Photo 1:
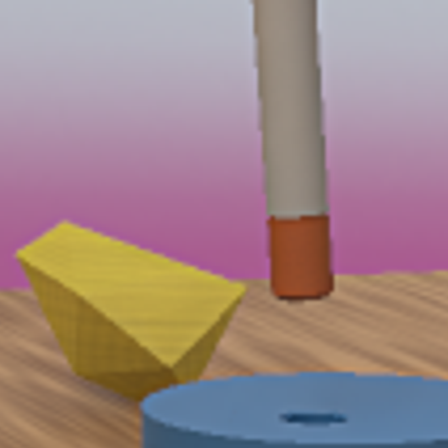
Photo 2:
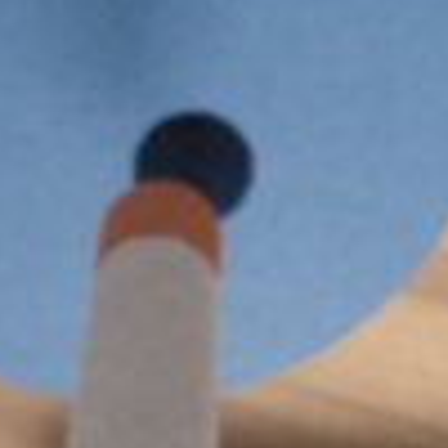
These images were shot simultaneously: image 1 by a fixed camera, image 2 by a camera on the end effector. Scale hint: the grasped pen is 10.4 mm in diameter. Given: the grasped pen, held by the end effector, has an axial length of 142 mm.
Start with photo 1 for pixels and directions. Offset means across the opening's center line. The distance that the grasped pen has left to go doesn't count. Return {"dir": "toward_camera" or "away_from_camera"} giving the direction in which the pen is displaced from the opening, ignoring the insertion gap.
{"dir": "away_from_camera"}
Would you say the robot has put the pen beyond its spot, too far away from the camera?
Yes
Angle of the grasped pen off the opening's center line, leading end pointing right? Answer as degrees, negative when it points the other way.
4
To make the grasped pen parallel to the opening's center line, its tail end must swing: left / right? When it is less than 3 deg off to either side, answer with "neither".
right
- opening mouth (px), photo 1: (314, 417)
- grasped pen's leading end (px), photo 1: (303, 297)
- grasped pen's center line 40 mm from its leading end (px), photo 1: (287, 55)
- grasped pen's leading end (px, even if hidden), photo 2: (160, 234)
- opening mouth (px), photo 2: (192, 169)
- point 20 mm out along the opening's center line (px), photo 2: (198, 234)
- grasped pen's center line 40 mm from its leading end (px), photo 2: (143, 436)
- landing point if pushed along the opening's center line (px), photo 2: (158, 169)
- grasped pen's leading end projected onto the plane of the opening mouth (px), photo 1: (302, 414)
